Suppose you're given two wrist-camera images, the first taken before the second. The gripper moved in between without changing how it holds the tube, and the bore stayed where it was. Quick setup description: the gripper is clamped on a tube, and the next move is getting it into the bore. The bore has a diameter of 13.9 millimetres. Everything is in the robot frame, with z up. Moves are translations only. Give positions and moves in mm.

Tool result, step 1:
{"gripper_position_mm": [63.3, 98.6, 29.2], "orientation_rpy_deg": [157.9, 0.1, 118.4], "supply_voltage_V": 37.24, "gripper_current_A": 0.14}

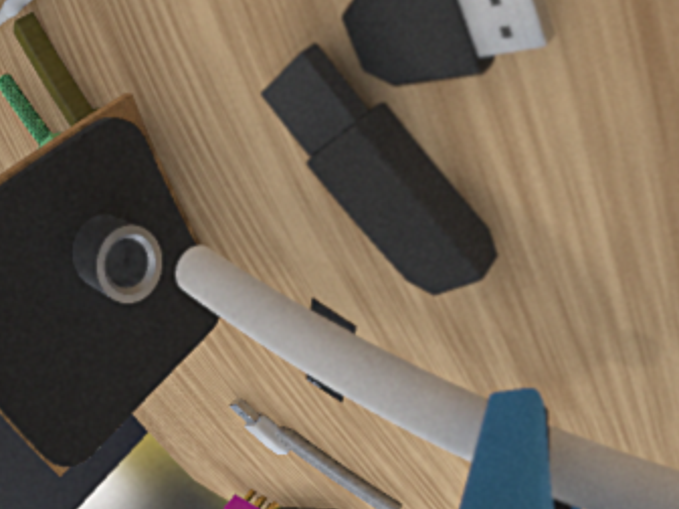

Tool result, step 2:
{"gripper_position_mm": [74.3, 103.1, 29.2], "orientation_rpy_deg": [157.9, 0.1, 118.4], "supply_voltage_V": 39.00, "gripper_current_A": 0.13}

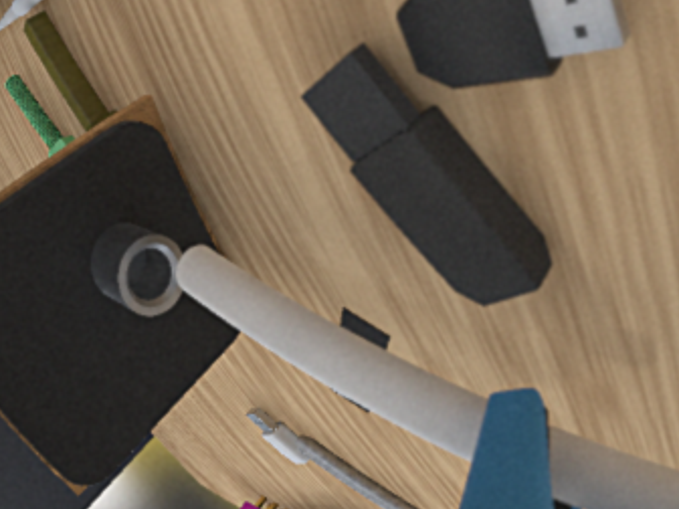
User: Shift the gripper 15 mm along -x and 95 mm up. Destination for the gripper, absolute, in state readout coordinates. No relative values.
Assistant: [59.3, 103.1, 124.2]

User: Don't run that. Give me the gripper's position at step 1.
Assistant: [63.3, 98.6, 29.2]

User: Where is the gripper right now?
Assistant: [74.3, 103.1, 29.2]
